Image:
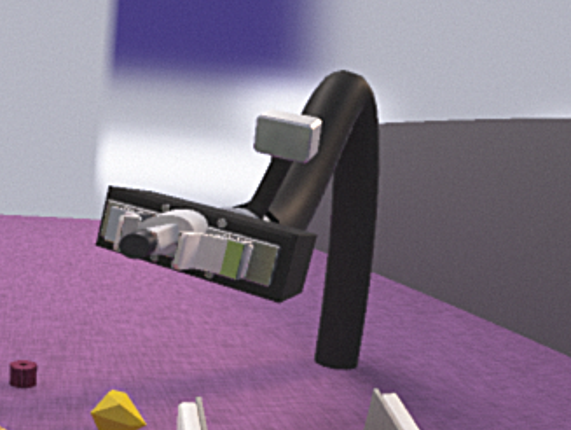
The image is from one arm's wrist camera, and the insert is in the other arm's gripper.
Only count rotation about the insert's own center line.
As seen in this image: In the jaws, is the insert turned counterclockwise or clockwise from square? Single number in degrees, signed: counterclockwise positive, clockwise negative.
24
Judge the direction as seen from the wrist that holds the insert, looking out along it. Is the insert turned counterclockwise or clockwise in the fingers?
Clockwise
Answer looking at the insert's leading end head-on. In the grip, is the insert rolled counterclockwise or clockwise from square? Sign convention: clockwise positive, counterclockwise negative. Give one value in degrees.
-24
